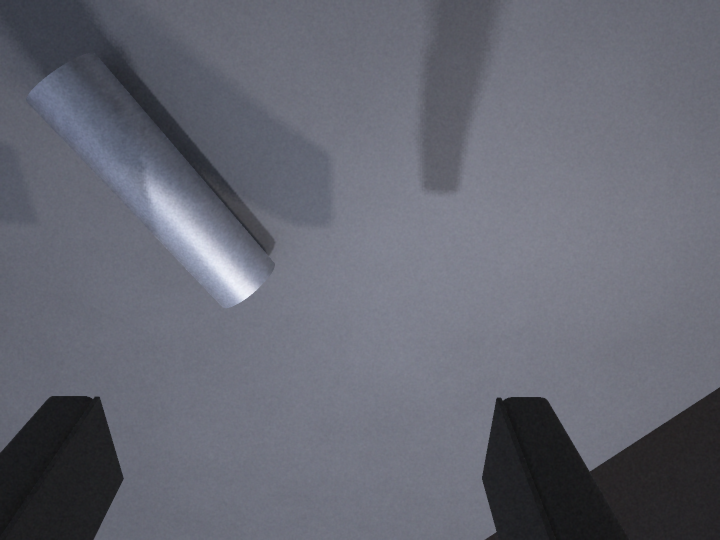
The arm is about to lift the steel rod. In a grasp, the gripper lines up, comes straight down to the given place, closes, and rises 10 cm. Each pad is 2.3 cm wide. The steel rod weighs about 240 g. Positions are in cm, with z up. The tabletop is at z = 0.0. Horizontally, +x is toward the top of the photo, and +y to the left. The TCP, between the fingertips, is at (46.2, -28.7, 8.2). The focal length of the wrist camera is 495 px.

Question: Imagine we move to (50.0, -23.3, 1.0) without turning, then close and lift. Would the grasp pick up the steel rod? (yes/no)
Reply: yes

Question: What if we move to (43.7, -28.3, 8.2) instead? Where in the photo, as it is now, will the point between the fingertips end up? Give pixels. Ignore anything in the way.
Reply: (287, 517)

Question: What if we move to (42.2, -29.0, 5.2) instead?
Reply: (327, 458)

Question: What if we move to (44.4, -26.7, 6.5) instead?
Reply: (232, 439)

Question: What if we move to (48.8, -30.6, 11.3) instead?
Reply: (421, 473)

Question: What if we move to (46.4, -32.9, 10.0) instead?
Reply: (532, 505)

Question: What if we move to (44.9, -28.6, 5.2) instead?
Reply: (309, 386)

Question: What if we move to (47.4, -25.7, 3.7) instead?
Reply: (206, 281)
